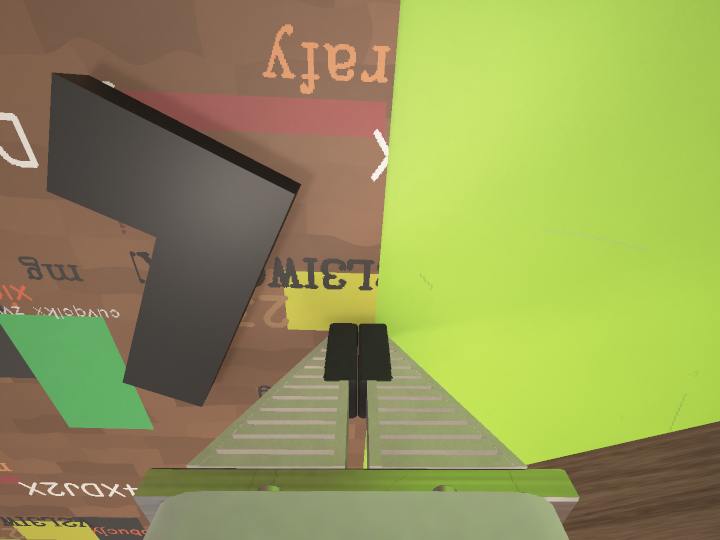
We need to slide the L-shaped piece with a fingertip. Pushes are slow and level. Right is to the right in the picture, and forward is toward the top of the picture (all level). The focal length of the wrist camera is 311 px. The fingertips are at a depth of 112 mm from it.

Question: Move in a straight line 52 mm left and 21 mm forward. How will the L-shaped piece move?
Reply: It slides, and turns clockwise by about 15° (seen from above).

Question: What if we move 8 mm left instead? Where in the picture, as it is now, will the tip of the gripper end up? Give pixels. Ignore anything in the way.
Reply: (336, 340)

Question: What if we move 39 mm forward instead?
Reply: (357, 242)

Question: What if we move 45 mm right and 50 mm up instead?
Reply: (563, 494)
